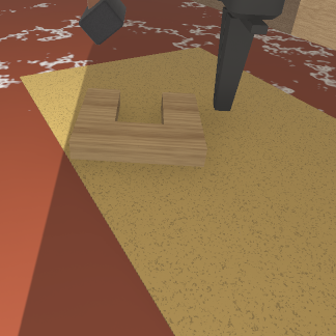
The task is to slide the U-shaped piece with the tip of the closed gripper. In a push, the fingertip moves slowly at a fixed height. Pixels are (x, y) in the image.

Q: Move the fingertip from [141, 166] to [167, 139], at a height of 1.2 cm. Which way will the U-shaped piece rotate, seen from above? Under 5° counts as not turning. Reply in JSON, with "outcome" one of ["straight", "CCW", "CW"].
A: {"outcome": "CCW"}
